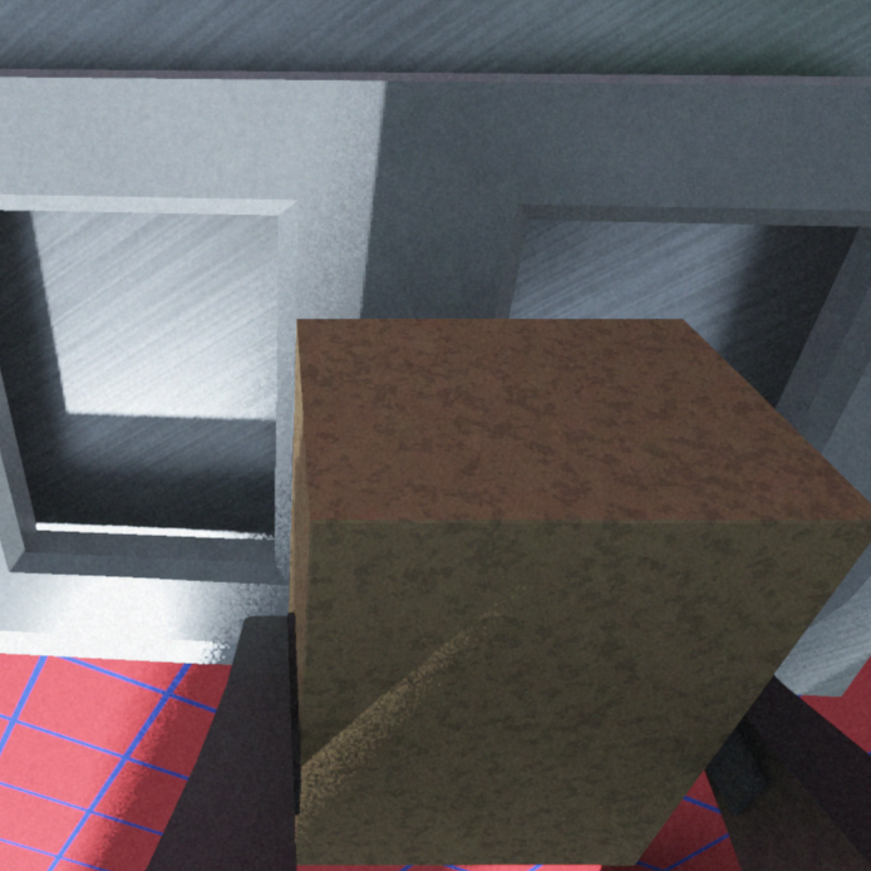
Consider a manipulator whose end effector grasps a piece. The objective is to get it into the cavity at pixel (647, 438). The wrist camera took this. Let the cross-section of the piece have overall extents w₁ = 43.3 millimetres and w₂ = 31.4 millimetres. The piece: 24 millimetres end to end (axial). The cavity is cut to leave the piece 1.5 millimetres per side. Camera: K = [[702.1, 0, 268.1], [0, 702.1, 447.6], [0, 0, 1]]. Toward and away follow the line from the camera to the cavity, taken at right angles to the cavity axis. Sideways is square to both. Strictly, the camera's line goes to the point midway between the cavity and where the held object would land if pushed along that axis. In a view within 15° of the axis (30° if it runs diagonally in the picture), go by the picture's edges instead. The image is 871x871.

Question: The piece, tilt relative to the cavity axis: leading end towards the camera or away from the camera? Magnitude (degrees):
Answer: Towards, 5°
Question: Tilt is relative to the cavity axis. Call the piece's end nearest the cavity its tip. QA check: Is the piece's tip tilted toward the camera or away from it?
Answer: The tip is tilted 5° toward the camera.
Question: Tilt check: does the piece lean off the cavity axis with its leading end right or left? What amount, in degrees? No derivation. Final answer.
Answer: Left, 1°
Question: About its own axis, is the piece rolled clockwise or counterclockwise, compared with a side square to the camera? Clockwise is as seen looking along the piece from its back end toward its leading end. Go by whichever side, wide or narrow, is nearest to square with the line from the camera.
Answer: Clockwise
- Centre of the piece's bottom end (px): (448, 514)
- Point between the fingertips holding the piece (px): (474, 629)
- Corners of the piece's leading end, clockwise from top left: (296, 317), (682, 317), (551, 648), (287, 648)
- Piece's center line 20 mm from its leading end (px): (500, 690)
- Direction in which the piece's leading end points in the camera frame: [0.00, -0.61, 0.79]
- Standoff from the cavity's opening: 12.6 mm
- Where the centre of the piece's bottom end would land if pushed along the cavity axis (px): (431, 445)
